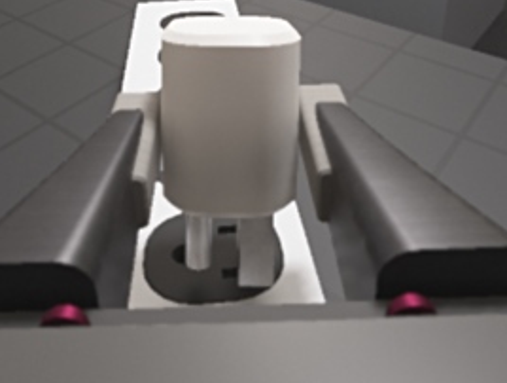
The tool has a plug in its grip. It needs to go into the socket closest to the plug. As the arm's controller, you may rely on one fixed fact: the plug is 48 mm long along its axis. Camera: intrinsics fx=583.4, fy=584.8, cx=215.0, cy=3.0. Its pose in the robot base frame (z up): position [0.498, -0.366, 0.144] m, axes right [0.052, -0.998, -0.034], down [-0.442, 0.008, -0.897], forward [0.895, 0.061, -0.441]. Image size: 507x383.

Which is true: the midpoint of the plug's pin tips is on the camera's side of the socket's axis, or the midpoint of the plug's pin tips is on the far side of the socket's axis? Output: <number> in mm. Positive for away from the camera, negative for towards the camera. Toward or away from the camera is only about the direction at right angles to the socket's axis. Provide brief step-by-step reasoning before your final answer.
Leading end at [228, 265], socket at [212, 251]
Gap along the axis ≈ 3.2 mm
Pushed straight in, it lands at [228, 278]
Its miss has a component of 27.9 px towards the camera
Scale that way ≈ 3.63 px/mm
Offset = 27.9 / 3.63 = 7.7 mm
Answer: -7.7
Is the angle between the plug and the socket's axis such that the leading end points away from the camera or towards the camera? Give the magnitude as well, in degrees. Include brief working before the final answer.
Leading end at [228, 265]
30 mm back along its center line: [229, 118]
If it were straight, that would be at [222, 133]
The difference has a component of 18.6 px away from the camera
At about 2.8 px/mm, that's 18.6 / 2.8 = 6.6 mm
Its back end leans asin(6.6 / 30) = 13° that way, so its leading end points towards the camera
Answer: 13° towards
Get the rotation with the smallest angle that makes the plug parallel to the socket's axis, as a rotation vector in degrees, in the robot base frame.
[-2, -13, 0]
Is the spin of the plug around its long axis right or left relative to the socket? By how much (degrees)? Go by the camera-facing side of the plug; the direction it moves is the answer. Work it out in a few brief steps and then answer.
Across its leading end, its midline runs from [187, 265] to [269, 266]
Matched to the socket, that would run from [187, 267] to [269, 264]
So it's rolled about 4° left
Answer: 4° left
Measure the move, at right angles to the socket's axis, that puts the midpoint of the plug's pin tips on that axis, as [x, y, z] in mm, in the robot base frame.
[7.3, 3.7, -1.0]
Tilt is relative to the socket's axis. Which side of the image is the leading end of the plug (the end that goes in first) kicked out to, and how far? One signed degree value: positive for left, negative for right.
3°
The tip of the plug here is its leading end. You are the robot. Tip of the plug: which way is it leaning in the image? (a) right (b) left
b
